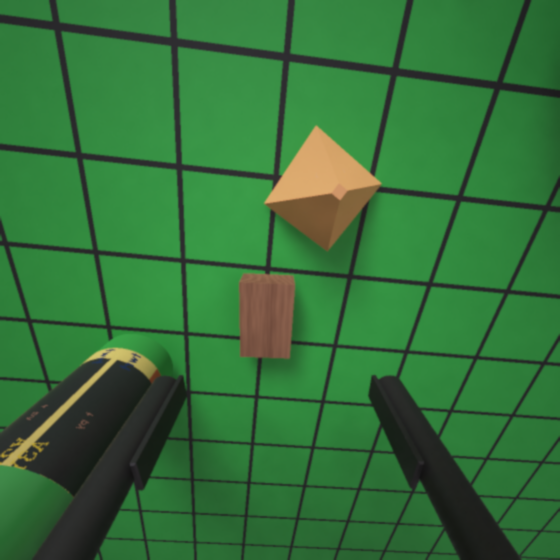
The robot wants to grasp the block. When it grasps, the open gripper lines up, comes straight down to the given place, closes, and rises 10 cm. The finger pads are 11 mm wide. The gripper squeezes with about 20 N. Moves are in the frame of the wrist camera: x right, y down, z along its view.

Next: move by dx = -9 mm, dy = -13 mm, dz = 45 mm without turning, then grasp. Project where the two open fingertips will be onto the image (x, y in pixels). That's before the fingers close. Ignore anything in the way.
(200, 329) and (325, 329)

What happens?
It's held firmly, and lifts cleanly.
